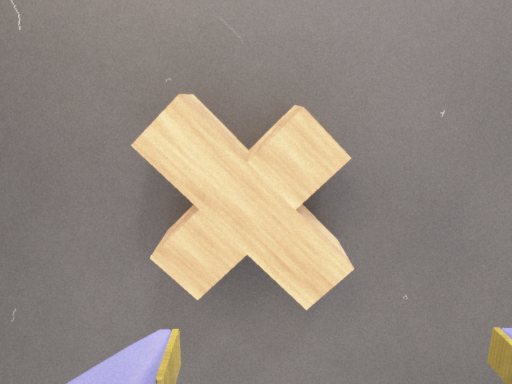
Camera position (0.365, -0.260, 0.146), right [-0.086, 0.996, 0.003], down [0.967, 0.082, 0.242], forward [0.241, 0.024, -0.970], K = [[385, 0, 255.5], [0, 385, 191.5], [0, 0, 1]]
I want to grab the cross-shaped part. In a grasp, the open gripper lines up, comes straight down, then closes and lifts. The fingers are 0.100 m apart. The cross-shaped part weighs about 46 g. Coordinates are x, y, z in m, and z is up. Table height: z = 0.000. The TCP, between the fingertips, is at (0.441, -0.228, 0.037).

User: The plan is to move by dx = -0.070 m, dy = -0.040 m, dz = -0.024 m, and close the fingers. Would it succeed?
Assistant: No
